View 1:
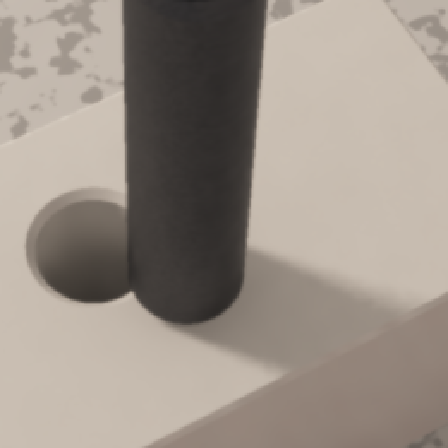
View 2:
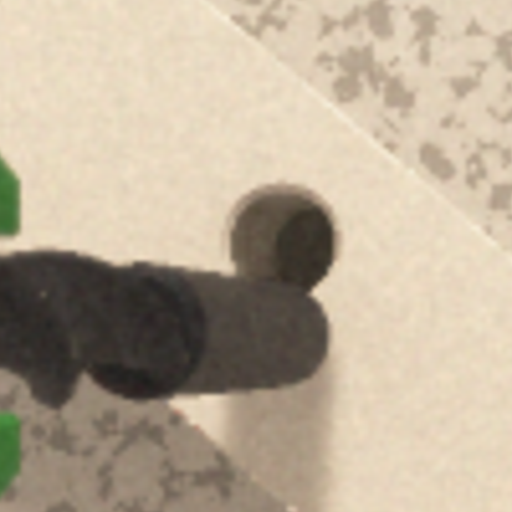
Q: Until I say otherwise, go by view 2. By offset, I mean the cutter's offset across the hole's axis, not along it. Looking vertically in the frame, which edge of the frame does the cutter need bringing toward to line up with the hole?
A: The top edge
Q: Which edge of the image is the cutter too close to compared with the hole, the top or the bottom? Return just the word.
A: bottom
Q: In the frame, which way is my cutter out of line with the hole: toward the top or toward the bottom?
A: bottom
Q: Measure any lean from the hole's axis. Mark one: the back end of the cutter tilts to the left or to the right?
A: left
